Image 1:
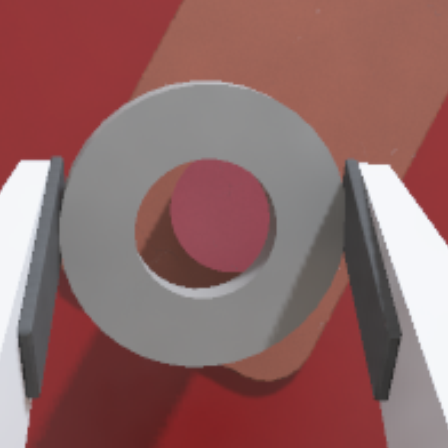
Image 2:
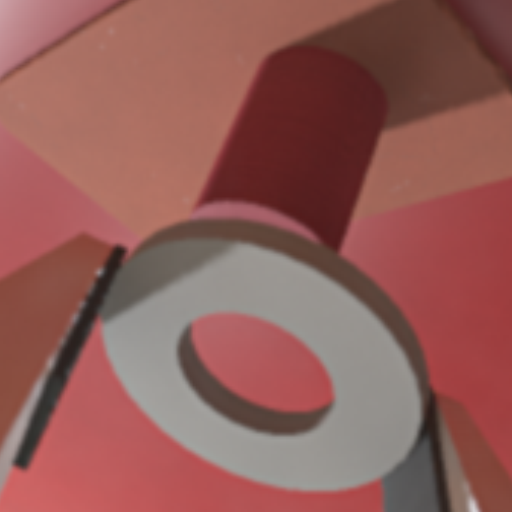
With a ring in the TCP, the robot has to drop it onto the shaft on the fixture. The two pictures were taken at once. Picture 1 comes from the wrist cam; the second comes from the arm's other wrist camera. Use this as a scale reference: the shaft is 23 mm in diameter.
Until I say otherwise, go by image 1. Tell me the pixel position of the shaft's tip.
(232, 210)

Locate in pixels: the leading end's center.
(201, 222)

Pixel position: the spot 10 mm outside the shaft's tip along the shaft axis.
(235, 210)

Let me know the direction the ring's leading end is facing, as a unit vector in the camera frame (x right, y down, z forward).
[-0.15, -0.21, 0.97]

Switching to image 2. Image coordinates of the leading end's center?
(267, 352)

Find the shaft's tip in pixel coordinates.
(259, 250)

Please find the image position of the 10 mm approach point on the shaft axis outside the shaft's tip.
(237, 306)

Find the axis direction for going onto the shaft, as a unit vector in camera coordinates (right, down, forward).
[0.28, -0.83, 0.49]

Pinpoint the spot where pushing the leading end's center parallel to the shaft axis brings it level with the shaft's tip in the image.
(300, 262)

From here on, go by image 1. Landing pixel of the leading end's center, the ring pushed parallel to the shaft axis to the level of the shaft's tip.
(199, 220)

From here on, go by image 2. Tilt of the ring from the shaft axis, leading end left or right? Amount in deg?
right, 7°

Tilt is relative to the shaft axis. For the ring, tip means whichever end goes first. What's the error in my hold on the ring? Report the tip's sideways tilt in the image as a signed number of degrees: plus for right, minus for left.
7°

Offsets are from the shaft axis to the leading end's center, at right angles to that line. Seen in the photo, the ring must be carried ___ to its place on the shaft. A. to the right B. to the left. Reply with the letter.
B

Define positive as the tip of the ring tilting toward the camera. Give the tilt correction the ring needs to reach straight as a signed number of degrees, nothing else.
15

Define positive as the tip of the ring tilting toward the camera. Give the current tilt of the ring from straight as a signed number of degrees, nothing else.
-15

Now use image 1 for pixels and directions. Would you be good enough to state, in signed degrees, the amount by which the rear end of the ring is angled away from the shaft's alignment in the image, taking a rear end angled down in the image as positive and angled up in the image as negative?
+14°

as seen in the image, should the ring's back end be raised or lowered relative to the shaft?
it should be raised.
